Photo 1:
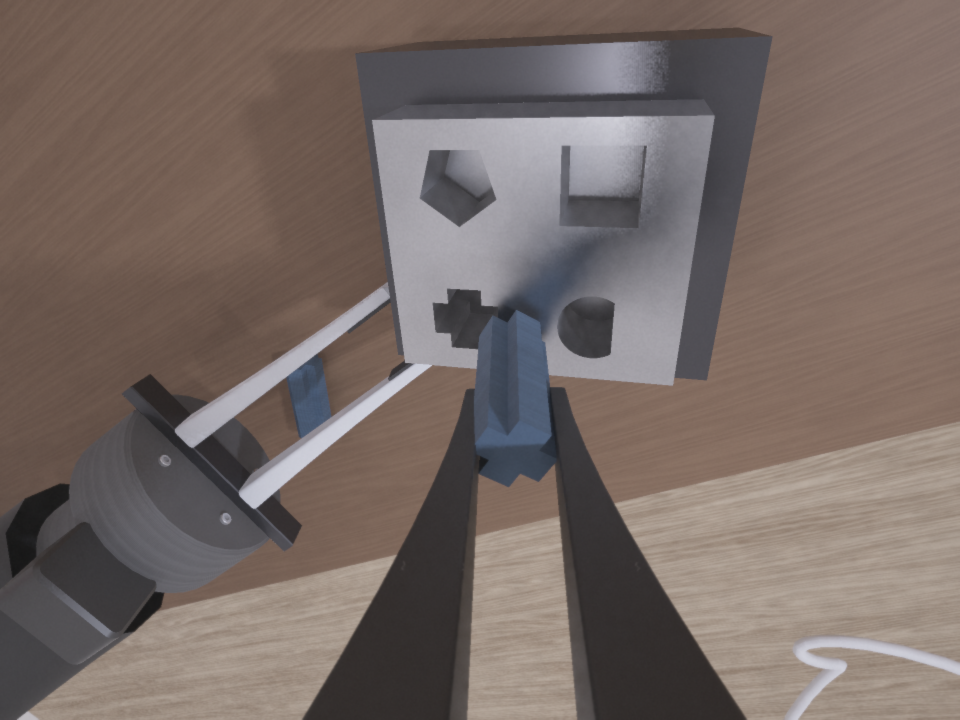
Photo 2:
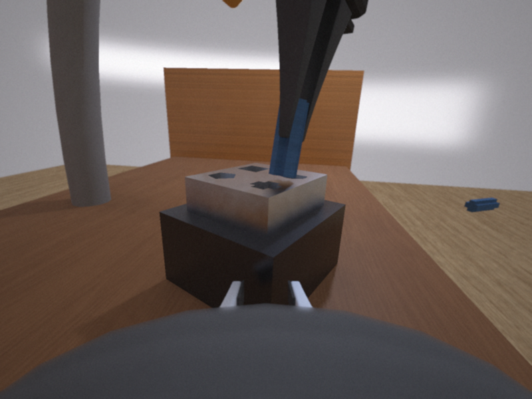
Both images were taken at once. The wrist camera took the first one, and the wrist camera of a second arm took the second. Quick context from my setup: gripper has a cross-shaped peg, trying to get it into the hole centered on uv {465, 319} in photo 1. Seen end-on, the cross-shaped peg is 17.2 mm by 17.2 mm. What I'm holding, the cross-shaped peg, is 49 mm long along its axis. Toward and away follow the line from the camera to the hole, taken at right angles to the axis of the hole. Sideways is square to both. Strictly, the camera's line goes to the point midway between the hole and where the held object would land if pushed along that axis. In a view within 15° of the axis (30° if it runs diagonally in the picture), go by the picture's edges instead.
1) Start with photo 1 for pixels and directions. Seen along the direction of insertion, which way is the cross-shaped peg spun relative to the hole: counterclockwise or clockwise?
It's spun clockwise.
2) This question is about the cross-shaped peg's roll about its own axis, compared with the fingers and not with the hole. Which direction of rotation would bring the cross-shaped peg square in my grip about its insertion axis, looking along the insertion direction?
Counterclockwise
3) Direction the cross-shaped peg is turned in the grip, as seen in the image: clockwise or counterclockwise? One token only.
clockwise
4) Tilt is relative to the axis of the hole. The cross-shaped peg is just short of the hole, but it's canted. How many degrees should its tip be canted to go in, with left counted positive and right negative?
-10°
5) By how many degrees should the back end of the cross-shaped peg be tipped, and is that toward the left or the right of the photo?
10°, toward the left.
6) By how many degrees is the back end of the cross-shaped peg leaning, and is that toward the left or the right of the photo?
10°, toward the right.
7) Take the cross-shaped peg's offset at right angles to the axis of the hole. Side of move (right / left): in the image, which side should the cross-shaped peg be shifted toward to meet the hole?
Left
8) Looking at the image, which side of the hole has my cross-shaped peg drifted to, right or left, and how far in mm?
Right, 14.5 mm
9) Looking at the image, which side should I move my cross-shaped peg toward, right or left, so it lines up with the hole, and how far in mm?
Left, 14.5 mm
